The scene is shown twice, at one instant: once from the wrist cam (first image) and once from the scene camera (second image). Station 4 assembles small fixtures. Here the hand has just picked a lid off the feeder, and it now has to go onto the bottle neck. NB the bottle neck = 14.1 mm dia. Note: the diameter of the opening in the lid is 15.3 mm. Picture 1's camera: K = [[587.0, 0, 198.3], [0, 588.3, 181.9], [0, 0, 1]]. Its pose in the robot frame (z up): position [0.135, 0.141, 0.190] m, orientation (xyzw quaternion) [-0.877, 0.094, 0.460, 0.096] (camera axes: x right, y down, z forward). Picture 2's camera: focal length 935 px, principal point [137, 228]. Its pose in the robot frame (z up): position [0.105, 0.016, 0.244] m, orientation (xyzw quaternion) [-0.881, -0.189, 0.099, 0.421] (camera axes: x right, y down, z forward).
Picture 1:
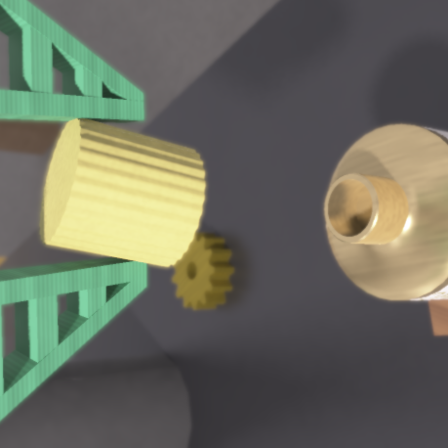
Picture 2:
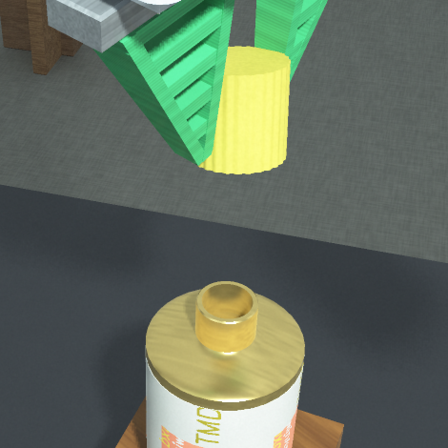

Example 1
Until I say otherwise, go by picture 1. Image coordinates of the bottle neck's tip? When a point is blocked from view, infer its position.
[349, 207]

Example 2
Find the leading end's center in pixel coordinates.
[176, 206]

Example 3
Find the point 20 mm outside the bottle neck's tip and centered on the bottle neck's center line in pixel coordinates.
[274, 201]

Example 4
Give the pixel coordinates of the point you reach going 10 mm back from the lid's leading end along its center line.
[117, 192]

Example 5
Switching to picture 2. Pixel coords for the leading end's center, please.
[237, 154]

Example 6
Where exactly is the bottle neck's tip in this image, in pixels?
[227, 301]

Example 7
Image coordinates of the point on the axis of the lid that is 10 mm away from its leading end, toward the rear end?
[238, 106]

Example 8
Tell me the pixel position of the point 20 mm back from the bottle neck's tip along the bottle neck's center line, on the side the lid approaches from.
[231, 232]

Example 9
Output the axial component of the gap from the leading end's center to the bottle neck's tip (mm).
41.7

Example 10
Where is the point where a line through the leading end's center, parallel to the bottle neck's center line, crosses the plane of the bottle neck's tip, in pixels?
[227, 309]

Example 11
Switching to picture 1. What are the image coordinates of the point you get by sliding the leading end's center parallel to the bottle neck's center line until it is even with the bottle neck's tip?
[354, 219]

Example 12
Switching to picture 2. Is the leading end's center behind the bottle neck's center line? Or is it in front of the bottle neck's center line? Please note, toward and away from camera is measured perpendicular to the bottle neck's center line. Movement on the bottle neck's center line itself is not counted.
In front

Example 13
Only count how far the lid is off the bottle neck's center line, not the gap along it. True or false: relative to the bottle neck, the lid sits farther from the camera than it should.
False

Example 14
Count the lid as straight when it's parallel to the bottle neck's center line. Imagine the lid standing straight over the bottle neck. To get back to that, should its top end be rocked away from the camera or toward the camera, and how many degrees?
Toward the camera, 11.7 degrees.

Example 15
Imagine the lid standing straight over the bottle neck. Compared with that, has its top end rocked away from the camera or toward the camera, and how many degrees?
Away from the camera, 11.7 degrees.

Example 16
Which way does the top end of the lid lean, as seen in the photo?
Left

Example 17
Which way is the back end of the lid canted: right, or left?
It's canted left.
